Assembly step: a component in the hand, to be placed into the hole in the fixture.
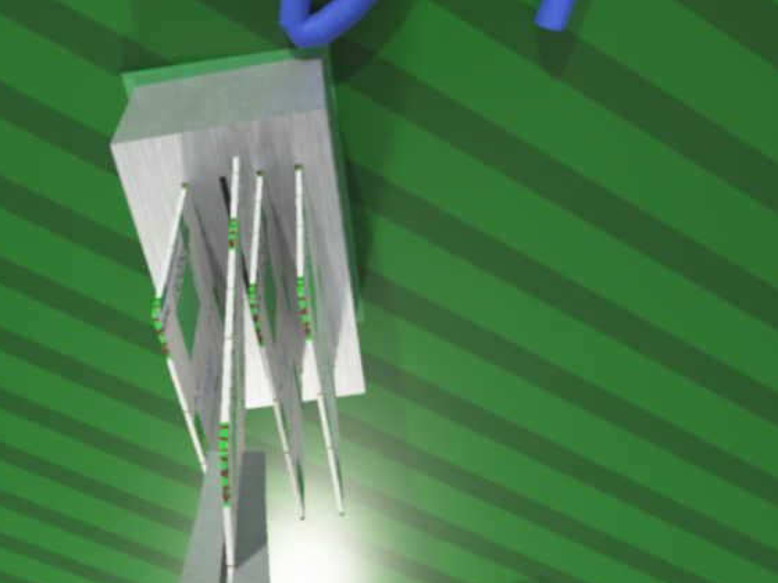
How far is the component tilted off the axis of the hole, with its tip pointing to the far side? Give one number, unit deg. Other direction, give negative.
-1
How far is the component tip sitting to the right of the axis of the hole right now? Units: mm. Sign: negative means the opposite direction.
-1.8
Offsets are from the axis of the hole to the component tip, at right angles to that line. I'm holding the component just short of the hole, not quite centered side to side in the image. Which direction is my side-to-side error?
Leftward.
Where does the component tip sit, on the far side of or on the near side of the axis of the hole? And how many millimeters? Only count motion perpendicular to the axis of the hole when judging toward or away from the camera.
near side, 7.9 mm
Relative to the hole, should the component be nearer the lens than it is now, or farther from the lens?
Farther
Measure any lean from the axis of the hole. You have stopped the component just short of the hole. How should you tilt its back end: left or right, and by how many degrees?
Left, 2°
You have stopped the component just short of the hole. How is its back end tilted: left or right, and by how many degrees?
Right, 2°
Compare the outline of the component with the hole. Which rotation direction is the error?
Clockwise
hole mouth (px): (247, 286)
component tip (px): (240, 276)
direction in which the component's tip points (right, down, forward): [-0.04, -0.66, 0.75]
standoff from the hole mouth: 9.1 mm
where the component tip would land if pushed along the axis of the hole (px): (242, 255)
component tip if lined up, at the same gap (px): (246, 307)
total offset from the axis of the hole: 8.1 mm
